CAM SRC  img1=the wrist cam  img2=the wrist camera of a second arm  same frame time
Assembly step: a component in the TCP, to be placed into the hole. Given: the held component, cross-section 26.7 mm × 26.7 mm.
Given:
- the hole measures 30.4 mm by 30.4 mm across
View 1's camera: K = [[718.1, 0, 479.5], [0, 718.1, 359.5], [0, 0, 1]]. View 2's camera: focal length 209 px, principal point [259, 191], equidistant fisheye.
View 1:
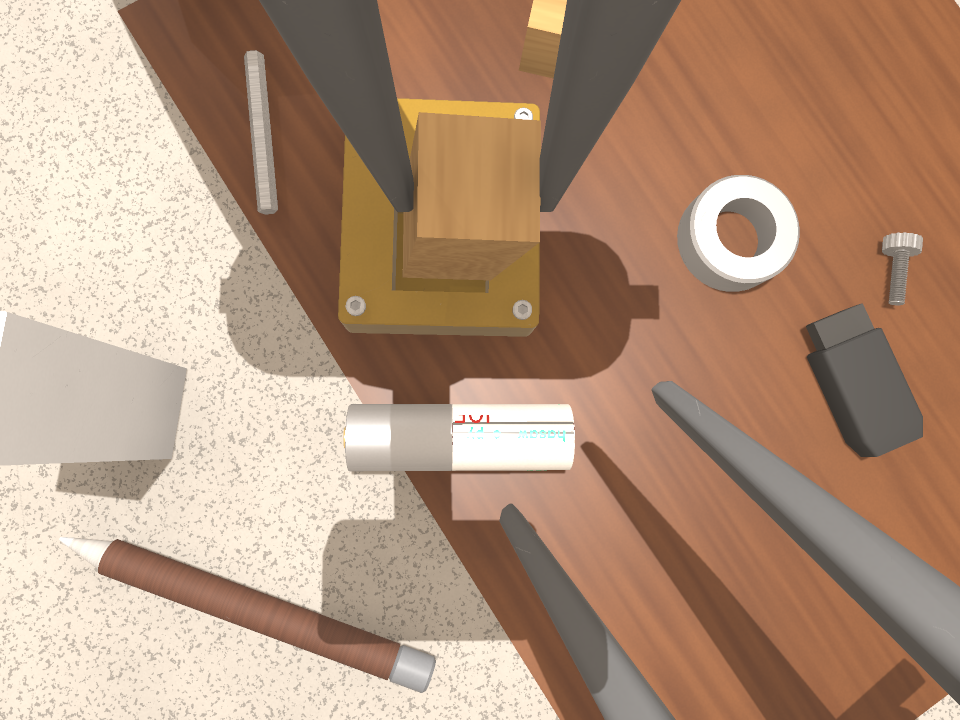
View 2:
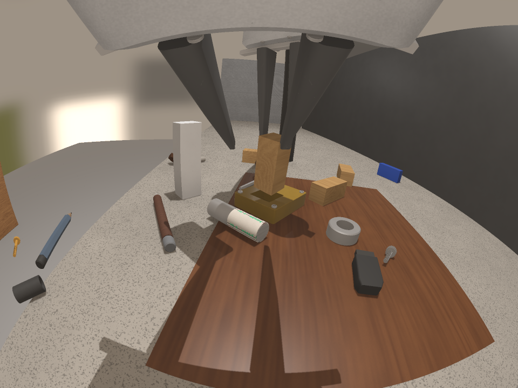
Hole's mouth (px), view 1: [441, 244]
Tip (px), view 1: [447, 235]
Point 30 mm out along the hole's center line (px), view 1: [441, 213]
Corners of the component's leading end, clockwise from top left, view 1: [403, 188], [491, 193], [490, 280], [402, 277]
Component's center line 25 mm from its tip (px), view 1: [457, 216]
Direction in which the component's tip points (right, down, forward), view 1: [-0.15, 0.02, 0.99]
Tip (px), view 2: [269, 187]
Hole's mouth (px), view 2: [266, 194]
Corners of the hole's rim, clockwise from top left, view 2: [249, 193], [264, 188], [283, 195], [269, 202]
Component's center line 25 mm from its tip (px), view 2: [271, 168]
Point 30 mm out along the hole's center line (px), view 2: [269, 171]
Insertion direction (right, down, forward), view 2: [-0.08, 0.92, 0.39]
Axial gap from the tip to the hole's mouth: 1.0 cm
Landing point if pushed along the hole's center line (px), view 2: [268, 195]
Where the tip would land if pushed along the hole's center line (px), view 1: [447, 244]
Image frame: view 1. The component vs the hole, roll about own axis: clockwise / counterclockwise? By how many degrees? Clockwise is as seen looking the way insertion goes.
1° counterclockwise
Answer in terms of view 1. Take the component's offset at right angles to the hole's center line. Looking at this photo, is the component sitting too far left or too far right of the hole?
It's sitting too far right.
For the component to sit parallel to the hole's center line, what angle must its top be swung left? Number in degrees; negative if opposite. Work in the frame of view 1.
6
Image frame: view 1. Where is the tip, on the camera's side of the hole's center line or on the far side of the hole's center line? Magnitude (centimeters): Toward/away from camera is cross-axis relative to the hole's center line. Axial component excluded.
0.0 cm
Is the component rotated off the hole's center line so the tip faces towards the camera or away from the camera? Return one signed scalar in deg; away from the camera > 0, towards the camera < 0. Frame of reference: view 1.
6
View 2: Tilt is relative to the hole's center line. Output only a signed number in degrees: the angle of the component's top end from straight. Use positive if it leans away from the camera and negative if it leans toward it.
-8
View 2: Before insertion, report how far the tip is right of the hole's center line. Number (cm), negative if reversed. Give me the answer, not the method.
0.2
